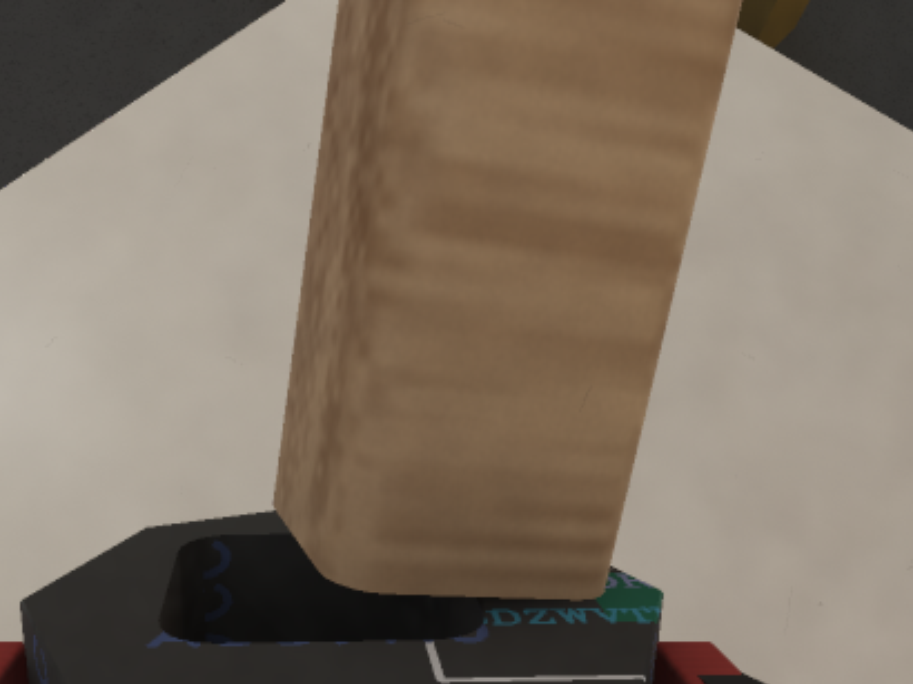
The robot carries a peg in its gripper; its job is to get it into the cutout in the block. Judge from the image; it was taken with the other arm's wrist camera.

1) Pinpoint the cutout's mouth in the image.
(319, 580)

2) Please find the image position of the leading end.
(429, 543)

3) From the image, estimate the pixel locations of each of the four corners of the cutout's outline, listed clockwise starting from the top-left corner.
(182, 535), (446, 532), (494, 638), (151, 644)

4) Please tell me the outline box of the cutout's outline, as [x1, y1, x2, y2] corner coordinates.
[151, 532, 494, 644]

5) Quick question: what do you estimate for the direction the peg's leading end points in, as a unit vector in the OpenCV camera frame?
[-0.14, 0.94, 0.30]

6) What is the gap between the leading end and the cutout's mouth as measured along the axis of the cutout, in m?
0.003

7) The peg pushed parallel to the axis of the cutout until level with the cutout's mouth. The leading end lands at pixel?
(429, 565)

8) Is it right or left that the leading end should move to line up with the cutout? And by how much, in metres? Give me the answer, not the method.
0.012 m left

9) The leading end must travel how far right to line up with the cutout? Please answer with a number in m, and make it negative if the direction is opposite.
-0.012

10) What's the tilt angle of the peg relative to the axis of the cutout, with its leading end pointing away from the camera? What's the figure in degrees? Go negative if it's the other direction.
-1

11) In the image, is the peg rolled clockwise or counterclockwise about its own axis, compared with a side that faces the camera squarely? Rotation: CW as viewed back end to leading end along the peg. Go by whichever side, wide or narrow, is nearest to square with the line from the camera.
counterclockwise

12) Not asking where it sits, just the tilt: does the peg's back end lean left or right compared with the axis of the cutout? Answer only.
right

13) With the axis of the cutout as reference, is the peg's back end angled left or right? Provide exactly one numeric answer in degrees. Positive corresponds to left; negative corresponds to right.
-8

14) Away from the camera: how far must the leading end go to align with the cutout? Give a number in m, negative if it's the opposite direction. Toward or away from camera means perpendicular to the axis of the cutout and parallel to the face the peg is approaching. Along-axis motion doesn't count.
-0.005

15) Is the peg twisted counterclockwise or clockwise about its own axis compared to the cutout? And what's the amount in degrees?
13° counterclockwise

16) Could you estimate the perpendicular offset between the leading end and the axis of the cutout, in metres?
0.013
